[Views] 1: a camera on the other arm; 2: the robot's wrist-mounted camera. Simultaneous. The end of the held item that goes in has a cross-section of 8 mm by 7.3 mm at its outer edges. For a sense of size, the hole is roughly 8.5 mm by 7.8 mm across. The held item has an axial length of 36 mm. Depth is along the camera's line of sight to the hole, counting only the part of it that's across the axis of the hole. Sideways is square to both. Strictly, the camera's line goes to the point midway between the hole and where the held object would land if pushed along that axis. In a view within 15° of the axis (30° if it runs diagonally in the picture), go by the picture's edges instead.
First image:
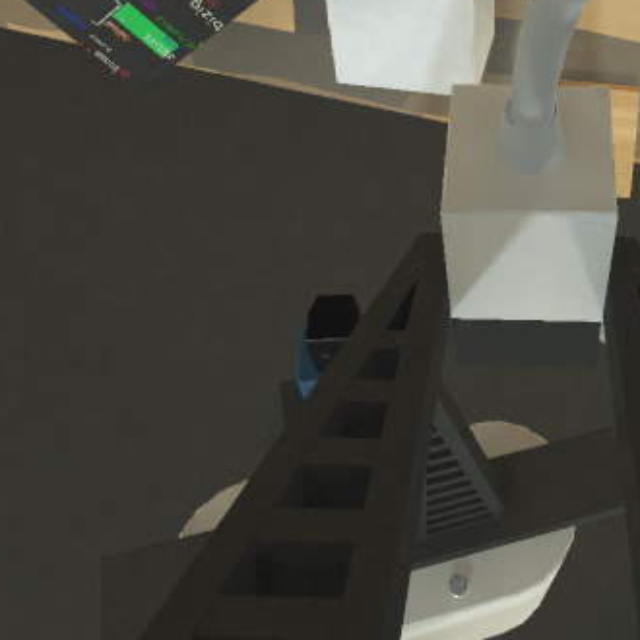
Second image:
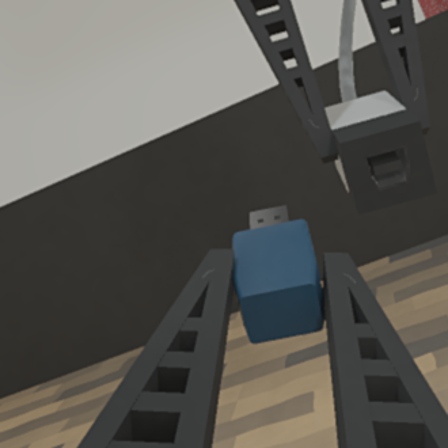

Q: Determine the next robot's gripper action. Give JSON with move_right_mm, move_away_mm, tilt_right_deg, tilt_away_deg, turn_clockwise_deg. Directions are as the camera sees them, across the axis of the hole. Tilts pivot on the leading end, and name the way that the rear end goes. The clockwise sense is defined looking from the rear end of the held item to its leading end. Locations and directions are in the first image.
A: {"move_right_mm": 27.5, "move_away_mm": -7.9, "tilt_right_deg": 0, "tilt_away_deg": -2, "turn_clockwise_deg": -4}
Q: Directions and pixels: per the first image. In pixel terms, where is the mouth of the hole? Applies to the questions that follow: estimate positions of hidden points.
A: (526, 305)
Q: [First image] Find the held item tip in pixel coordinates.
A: (333, 316)
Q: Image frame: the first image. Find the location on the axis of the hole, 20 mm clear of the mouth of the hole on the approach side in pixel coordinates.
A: (524, 366)
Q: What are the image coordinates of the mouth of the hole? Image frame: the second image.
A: (388, 168)
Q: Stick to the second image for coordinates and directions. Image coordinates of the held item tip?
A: (271, 223)
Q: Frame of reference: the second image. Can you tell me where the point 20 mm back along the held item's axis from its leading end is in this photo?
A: (276, 268)
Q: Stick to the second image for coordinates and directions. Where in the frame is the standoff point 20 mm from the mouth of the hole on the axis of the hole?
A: (411, 199)
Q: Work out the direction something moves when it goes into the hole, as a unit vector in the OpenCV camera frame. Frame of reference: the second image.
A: [0.00, -0.23, 0.97]
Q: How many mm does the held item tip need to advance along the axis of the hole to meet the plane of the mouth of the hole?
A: 8.5 mm
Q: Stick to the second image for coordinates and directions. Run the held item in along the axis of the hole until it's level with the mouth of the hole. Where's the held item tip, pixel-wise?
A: (269, 209)
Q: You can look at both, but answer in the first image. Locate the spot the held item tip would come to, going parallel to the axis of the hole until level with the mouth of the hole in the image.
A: (324, 288)
